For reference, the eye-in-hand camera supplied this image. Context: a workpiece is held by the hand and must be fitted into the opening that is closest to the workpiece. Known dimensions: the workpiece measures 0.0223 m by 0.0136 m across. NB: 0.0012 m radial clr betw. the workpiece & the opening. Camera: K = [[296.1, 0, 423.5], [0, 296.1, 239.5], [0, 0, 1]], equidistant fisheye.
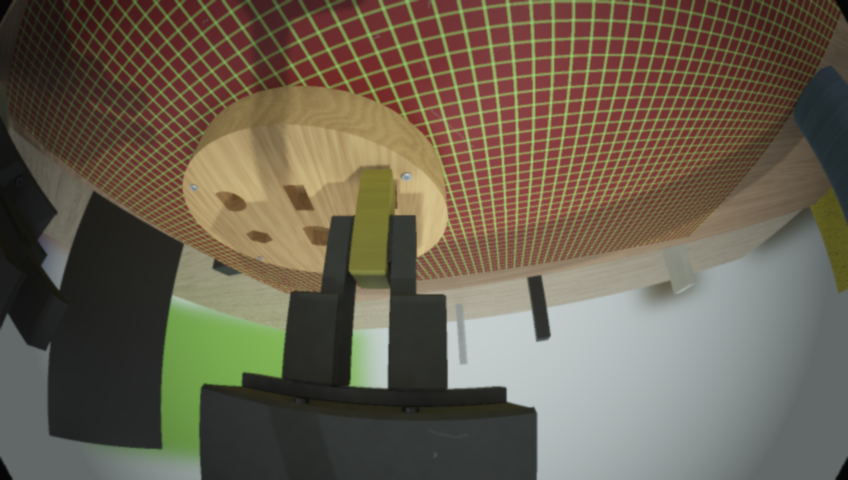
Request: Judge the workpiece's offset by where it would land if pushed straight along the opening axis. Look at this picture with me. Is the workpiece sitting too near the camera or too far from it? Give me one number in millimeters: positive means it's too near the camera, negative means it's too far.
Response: +16 mm
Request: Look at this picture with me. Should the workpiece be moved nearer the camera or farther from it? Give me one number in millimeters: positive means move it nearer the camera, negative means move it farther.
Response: -16 mm
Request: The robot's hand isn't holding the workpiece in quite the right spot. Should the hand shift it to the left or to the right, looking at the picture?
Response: It should shift it to the right.
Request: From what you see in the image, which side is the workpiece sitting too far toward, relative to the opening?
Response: The left
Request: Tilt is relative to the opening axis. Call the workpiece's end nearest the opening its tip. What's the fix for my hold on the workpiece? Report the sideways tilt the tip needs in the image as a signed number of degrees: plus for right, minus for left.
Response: -2°
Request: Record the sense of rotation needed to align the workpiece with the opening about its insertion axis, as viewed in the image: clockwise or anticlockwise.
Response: clockwise
